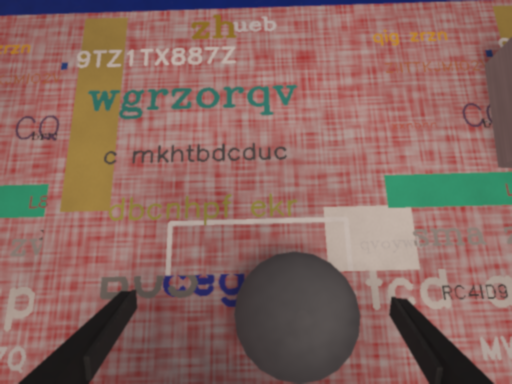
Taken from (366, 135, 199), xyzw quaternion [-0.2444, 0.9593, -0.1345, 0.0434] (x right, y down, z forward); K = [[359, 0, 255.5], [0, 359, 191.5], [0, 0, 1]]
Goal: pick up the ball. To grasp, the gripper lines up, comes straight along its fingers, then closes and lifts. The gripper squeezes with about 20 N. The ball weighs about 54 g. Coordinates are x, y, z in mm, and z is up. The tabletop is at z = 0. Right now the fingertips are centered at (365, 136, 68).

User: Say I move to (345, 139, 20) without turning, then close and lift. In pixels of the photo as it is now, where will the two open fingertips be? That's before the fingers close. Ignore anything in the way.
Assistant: (203, 324) and (393, 330)

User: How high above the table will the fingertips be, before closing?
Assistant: 20 mm

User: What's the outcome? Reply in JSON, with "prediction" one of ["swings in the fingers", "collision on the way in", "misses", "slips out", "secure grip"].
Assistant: {"prediction": "secure grip"}
